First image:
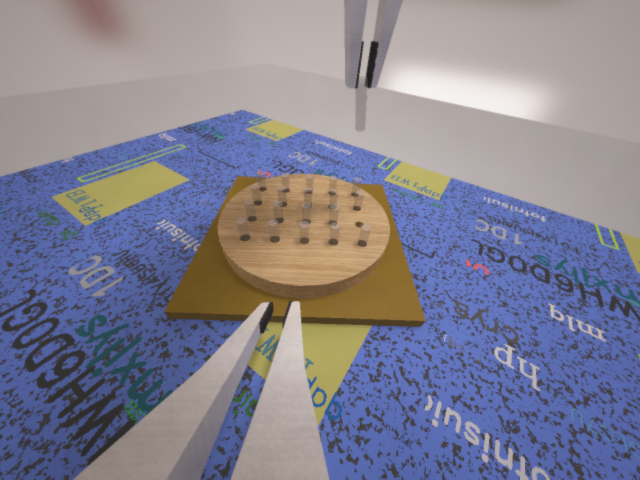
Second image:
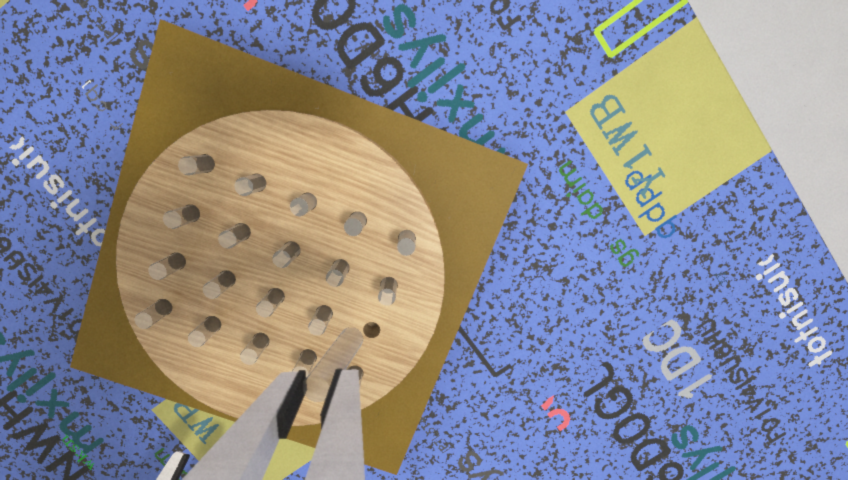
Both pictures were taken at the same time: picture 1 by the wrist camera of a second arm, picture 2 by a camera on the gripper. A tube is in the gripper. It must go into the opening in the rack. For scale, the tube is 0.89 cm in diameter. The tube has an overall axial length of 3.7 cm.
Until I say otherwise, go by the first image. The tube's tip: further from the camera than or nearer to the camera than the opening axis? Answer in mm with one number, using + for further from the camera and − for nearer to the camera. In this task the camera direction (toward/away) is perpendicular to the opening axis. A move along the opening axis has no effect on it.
26.3

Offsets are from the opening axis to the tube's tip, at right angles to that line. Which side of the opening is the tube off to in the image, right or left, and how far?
Left, 15.9 mm

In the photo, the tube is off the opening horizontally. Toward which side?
The left side

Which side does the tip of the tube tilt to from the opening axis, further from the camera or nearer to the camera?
further

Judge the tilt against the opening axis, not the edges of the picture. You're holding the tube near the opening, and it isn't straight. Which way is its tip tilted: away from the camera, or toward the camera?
away

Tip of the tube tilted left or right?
Right

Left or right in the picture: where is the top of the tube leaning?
Left
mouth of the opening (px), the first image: (359, 224)
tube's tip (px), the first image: (360, 129)
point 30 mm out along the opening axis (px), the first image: (364, 200)
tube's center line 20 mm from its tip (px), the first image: (361, 103)
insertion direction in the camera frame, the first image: [-0.07, 0.70, 0.71]
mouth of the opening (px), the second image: (371, 330)
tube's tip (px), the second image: (352, 337)
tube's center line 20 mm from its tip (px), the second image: (334, 362)
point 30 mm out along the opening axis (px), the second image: (366, 353)
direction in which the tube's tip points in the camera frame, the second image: [0.17, -0.24, 0.96]
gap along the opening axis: 83.0 mm
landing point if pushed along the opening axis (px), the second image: (371, 275)
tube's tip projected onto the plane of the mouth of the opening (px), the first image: (347, 207)
